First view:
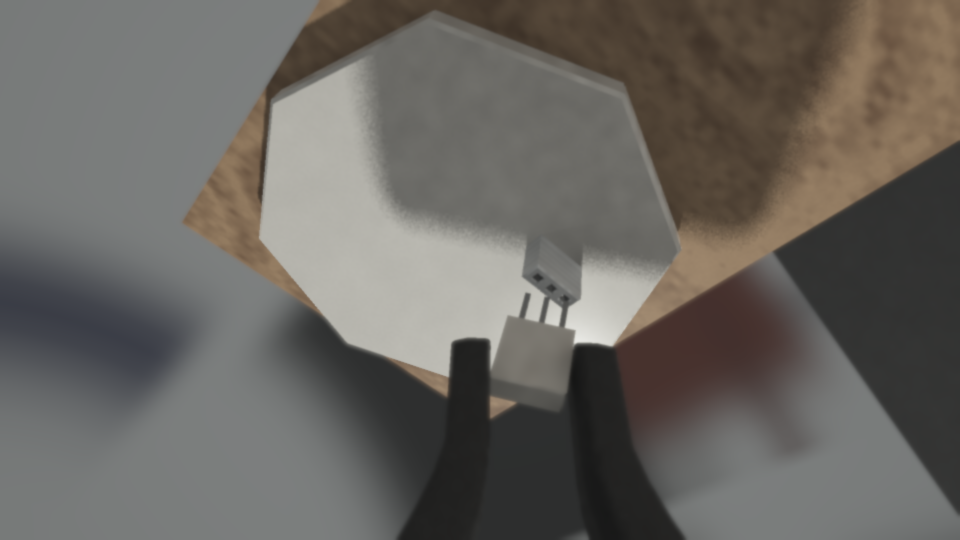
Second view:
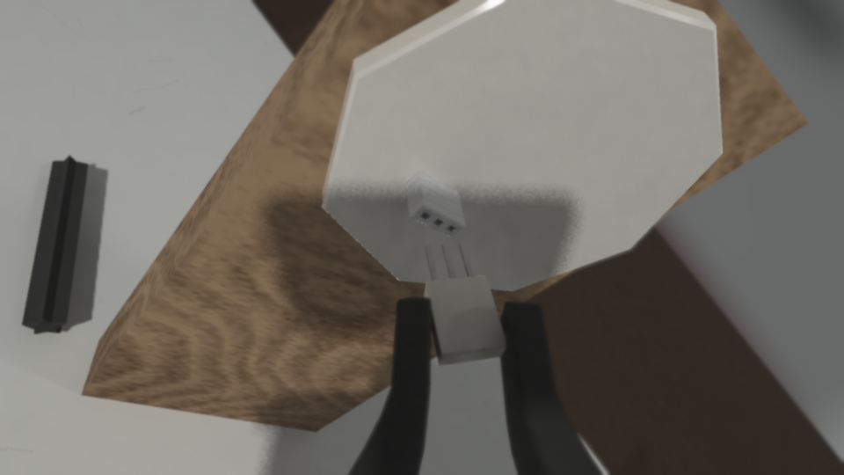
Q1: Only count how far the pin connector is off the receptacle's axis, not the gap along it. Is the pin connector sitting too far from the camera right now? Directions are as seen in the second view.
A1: Yes

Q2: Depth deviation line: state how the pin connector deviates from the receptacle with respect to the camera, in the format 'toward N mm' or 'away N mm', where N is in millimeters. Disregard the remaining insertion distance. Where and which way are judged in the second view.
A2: away 2 mm

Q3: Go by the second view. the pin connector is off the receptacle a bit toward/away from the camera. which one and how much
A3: away, 2 mm

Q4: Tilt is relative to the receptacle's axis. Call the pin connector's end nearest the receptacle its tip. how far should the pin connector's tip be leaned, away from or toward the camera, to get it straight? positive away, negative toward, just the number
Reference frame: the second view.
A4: +4.5°

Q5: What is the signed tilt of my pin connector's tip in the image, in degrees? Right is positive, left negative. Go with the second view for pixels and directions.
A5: -3.8°

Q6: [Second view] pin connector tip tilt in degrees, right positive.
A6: -3.8

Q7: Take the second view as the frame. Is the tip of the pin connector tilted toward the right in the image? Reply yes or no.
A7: no

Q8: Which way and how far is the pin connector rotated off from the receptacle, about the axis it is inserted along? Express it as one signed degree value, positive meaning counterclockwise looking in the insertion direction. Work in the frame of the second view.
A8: +35.7°

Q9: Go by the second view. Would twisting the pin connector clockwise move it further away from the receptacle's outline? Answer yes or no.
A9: No

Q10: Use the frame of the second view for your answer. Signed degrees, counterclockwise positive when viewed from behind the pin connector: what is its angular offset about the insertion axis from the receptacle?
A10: +35.7

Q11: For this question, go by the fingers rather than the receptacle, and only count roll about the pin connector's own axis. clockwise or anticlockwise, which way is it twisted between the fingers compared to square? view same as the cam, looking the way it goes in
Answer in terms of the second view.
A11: clockwise

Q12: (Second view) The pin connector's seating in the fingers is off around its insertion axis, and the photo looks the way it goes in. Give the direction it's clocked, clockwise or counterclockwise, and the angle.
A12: clockwise, 2.9°
